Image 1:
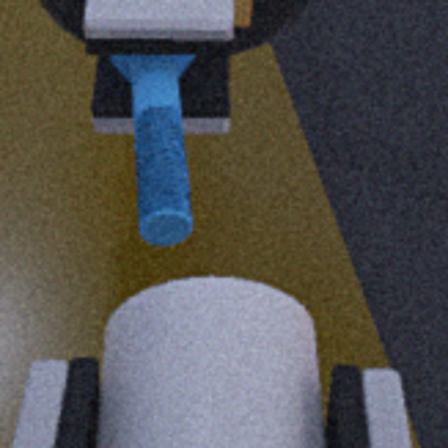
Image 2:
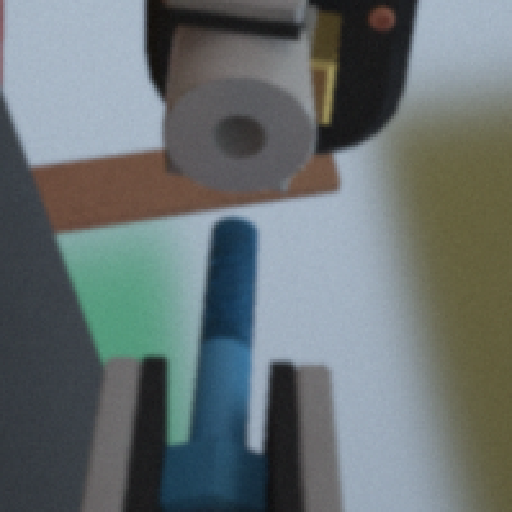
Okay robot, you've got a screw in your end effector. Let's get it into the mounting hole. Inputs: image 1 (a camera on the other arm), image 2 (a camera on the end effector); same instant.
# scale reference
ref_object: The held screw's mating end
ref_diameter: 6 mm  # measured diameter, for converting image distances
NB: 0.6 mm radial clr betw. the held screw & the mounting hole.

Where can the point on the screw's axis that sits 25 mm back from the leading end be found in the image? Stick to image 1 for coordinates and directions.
[153, 67]
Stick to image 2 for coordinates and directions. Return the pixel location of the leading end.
[234, 230]
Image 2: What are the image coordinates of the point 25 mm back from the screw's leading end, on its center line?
[217, 448]
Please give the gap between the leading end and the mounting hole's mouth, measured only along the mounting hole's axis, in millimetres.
11.4 mm
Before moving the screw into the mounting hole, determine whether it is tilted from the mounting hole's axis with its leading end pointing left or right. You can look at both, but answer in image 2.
Right
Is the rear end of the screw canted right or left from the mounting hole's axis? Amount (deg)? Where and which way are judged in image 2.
Left, 3 deg
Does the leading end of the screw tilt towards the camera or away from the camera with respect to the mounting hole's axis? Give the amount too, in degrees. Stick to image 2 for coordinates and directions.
Towards, 6 deg
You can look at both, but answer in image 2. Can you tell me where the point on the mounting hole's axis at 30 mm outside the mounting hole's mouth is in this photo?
[234, 343]
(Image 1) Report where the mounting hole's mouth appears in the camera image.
[209, 332]
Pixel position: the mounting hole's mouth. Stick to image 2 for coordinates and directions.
[238, 137]
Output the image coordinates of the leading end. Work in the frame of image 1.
[166, 229]
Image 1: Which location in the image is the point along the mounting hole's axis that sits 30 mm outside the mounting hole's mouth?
[207, 97]
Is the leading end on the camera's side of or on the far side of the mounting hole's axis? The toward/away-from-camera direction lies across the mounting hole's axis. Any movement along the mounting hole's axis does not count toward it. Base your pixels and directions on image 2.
Far side
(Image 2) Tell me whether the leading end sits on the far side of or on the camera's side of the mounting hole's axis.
Far side
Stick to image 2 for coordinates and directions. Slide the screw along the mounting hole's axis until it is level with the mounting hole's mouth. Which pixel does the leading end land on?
[236, 164]
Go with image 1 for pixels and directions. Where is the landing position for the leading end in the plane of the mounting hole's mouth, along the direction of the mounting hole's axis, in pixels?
[162, 333]
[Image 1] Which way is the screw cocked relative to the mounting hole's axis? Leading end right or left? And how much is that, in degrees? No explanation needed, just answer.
Right, 6 deg
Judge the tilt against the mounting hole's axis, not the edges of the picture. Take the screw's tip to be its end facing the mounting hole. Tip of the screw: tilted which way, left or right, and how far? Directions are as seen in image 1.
6° to the right
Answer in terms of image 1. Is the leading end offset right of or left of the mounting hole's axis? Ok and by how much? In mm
Left, 4.6 mm
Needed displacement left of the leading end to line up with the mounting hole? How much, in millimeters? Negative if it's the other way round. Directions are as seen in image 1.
-4.6
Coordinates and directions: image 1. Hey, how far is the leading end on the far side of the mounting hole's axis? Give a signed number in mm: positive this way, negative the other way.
0.2
